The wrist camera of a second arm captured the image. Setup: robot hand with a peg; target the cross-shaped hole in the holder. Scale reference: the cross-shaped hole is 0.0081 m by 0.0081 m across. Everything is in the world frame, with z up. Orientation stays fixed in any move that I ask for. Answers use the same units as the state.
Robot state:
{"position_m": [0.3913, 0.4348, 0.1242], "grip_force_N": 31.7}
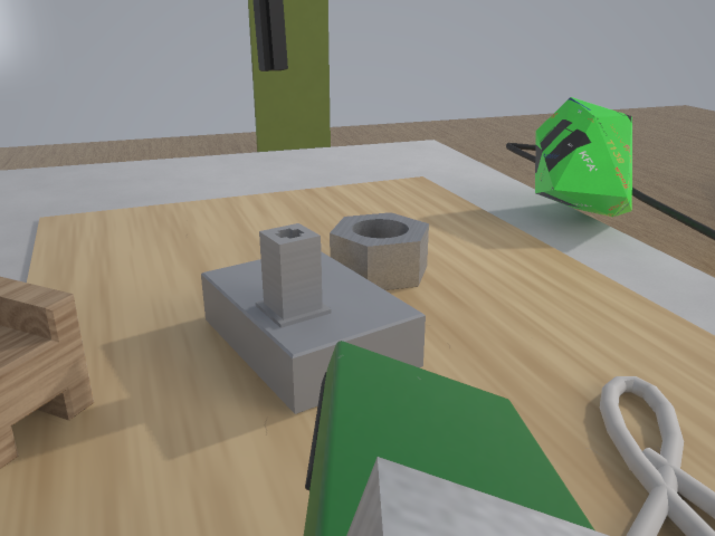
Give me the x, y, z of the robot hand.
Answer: [0.3913, 0.4348, 0.1242]
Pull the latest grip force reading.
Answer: 31.7 N
